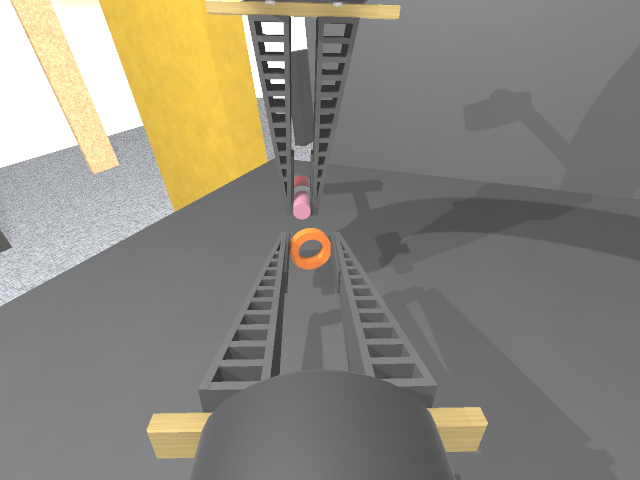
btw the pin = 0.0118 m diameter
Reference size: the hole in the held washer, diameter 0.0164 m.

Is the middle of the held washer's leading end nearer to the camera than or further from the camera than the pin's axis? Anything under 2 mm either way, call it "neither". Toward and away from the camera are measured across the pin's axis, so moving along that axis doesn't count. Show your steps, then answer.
Leading end at (309, 246), pin at (301, 211)
Gap along the axis ≈ 19.0 mm
Pushed straight on, it lands at (308, 232)
Its miss has a component of 21.4 px further from the camera
Scale that way ≈ 1.32 px/mm
Offset = 21.4 / 1.32 = 16.2 mm
Answer: further

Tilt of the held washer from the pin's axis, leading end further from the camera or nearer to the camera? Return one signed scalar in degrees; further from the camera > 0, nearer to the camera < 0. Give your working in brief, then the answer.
Leading end at (309, 246)
10 mm back along its center line: (312, 253)
If it were straight, that would be at (309, 254)
The difference has a component of 0.4 px nearer to the camera
At about 1.38 px/mm, that's 0.4 / 1.38 = 0.3 mm
Its tail end leans asin(0.3 / 10) = 2° that way, so its leading end points further from the camera
Answer: 2

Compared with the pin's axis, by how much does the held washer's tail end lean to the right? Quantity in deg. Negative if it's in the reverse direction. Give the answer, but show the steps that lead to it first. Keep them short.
Leading end at (309, 246)
10 mm back along its center line: (312, 253)
If it were straight, that would be at (309, 254)
The difference has a component of 3.0 px to the right
At about 1.61 px/mm, that's 3.0 / 1.61 = 1.9 mm
Its tail end leans asin(1.9 / 10) = 11° that way, so its leading end points to the left
Answer: 11

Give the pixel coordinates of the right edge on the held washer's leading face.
(328, 244)

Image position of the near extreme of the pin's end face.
(301, 203)

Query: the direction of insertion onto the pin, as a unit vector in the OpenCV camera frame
[-0.02, -0.47, 0.88]

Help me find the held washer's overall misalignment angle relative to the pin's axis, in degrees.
11°
